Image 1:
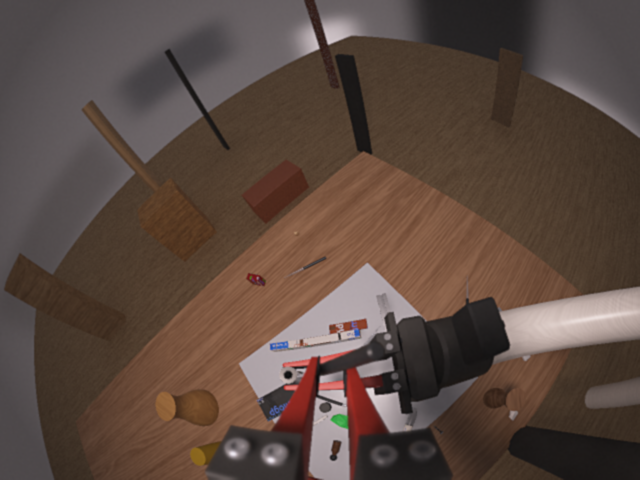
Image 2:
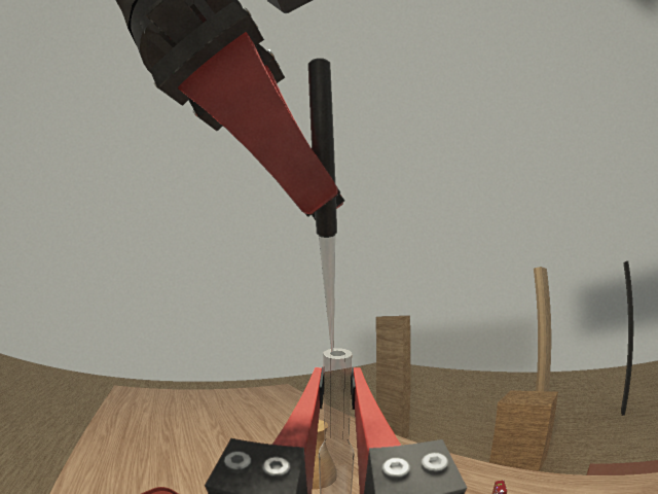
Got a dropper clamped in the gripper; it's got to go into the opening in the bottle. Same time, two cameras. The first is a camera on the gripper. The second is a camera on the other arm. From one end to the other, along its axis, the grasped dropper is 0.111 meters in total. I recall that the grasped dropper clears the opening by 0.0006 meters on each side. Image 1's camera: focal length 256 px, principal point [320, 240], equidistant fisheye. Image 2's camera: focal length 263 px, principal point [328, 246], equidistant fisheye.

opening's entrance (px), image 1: [288, 374]
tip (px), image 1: [297, 376]
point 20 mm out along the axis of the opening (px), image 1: [283, 372]
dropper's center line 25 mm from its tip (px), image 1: [307, 374]
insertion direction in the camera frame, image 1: [0.03, 0.57, 0.82]
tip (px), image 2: [332, 351]
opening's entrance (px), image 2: [337, 353]
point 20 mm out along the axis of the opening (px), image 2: [337, 312]
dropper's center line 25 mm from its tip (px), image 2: [330, 303]
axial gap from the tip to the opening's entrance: 4.1 mm
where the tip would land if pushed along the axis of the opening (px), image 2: [332, 359]
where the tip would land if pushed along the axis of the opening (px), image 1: [298, 377]
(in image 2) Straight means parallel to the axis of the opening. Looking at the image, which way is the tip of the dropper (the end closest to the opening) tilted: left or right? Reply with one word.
right
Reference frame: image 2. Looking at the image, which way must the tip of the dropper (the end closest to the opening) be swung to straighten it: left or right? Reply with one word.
left
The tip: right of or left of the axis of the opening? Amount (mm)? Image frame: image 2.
2.3 mm left
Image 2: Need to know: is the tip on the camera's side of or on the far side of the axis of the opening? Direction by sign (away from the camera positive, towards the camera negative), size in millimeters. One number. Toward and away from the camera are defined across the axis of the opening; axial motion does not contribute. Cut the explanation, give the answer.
-7.6
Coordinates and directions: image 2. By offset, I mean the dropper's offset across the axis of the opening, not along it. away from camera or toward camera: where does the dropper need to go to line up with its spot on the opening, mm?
away from camera, 7.6 mm
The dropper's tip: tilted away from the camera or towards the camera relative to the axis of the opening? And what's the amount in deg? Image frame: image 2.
21° away
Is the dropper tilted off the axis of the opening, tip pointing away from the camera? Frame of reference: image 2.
yes
